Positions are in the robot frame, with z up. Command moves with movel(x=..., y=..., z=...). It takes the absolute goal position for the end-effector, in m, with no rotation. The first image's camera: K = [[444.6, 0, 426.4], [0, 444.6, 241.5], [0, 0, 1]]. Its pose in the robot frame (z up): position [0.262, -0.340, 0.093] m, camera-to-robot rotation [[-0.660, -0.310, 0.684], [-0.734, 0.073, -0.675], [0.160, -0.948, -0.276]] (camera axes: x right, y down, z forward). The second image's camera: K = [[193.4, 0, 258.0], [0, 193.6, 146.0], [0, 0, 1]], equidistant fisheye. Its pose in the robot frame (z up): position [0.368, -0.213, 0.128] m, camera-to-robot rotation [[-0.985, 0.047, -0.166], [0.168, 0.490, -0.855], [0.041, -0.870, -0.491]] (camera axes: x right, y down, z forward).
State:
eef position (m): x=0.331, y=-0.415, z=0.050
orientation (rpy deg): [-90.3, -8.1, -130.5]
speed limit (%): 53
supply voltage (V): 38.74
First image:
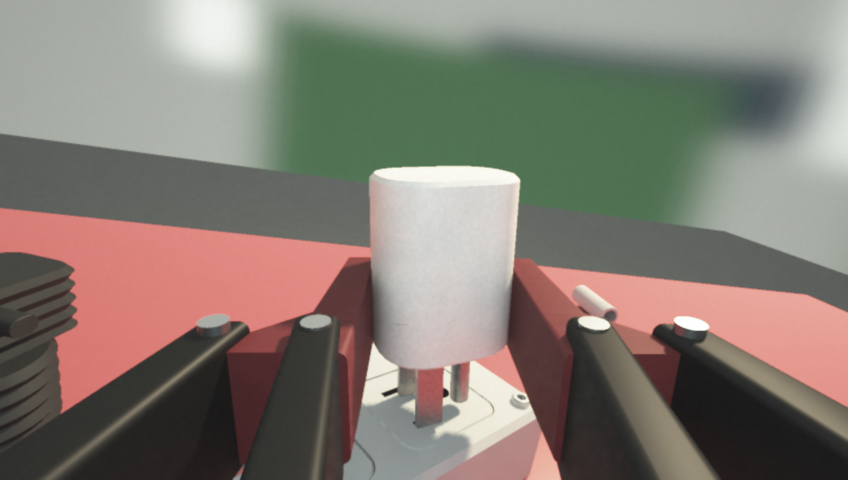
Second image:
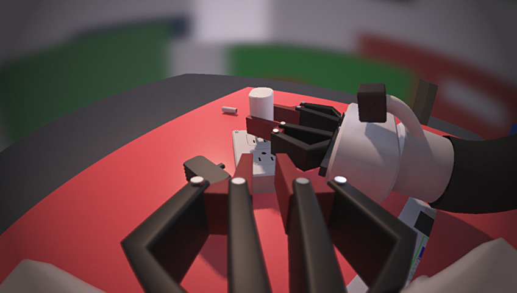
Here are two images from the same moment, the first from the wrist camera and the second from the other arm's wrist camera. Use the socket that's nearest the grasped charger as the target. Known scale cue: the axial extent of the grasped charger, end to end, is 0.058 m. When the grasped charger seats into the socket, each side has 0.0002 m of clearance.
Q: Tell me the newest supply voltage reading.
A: 38.74 V

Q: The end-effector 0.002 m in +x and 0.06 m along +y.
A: movel(x=0.333, y=-0.355, z=0.050)
